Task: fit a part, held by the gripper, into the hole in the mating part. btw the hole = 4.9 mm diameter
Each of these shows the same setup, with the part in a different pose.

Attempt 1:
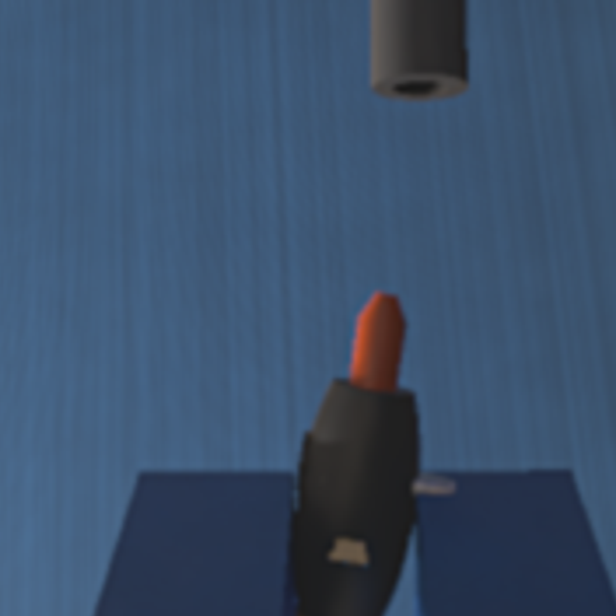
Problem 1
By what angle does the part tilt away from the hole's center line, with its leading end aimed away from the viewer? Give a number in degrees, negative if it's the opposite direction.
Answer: -11
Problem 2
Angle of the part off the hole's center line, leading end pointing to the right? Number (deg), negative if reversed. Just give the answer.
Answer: 9
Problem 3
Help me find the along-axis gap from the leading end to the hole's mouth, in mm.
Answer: 18.9

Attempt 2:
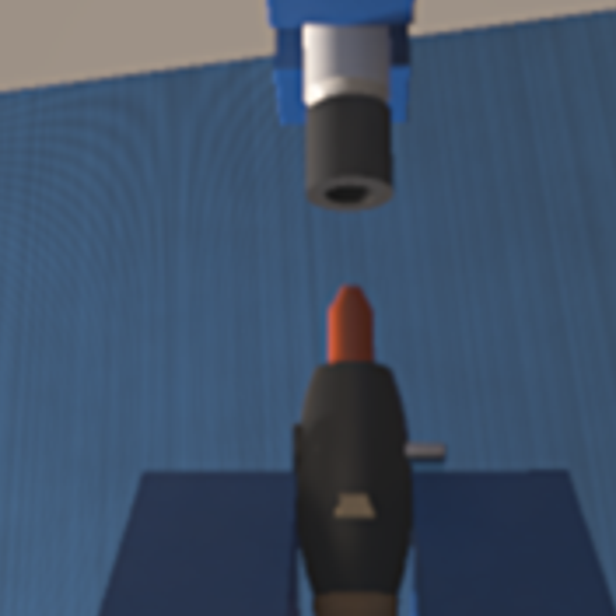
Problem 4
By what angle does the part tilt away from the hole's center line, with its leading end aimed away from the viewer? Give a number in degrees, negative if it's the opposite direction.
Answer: 0
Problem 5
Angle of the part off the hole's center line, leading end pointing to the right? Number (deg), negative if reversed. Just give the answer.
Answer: 0
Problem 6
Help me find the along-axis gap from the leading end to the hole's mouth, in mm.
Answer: 11.0

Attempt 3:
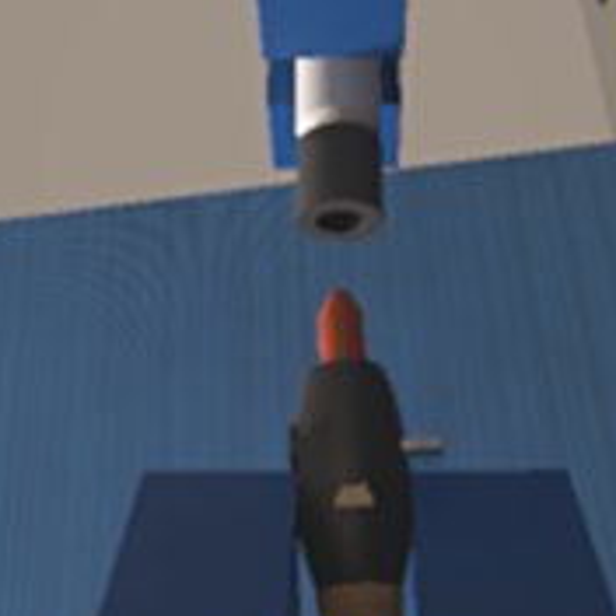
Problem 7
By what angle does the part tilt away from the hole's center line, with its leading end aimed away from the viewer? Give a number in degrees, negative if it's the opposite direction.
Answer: -1
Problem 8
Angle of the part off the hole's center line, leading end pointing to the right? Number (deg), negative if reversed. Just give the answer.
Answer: -3
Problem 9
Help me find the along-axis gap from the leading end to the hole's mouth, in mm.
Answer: 8.6

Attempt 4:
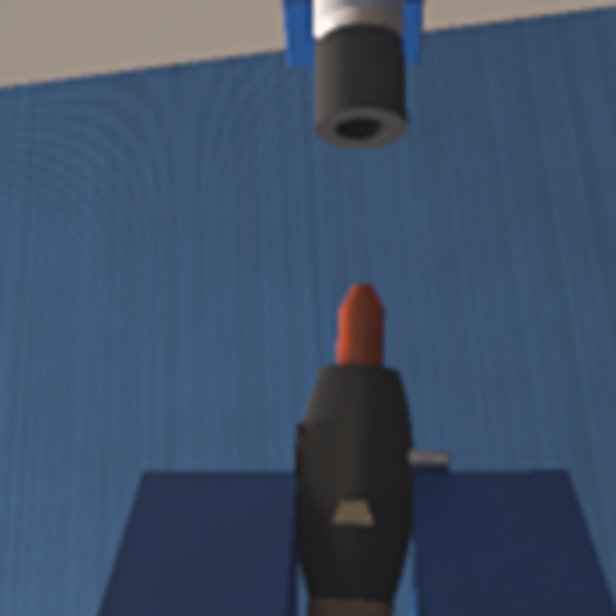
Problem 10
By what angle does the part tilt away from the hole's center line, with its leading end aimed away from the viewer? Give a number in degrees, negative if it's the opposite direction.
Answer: -4
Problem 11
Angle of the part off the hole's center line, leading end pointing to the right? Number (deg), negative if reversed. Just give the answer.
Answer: 3
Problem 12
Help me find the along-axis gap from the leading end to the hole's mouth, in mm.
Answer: 14.6

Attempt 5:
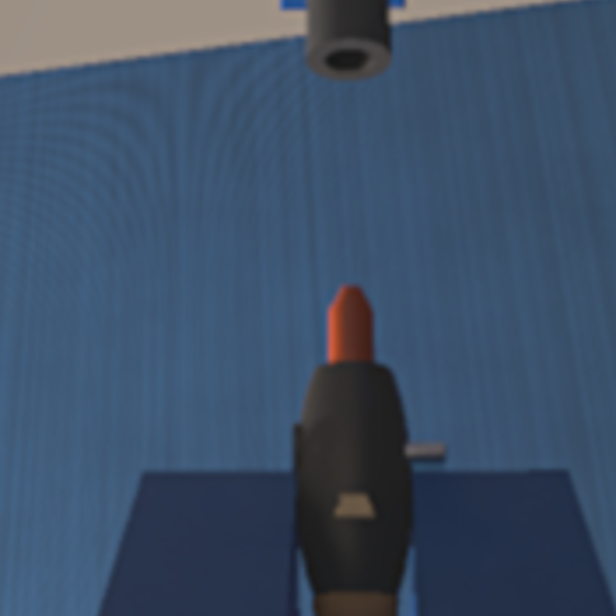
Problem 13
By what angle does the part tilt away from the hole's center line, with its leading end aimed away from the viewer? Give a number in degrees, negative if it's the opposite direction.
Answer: 0
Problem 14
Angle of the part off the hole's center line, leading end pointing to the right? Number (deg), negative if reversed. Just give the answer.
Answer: 0
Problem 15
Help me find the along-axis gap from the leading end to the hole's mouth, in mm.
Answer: 24.7

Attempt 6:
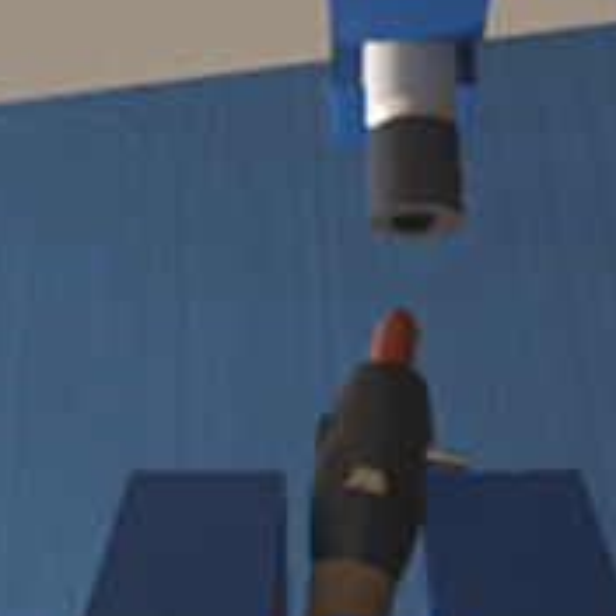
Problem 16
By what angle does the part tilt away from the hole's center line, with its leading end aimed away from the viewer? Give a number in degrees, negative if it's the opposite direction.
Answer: 17
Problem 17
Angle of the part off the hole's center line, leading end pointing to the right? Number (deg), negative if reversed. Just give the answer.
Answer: 10
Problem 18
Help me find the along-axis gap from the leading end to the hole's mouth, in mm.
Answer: 5.2

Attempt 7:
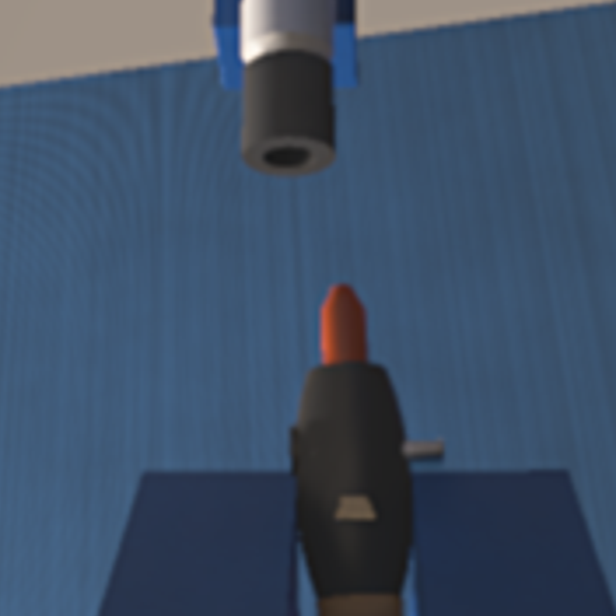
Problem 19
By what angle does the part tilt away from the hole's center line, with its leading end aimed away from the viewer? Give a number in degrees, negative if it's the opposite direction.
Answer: -1
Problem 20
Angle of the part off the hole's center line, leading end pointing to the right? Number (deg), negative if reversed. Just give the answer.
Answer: -2
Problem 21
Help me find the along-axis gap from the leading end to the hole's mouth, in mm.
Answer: 10.8
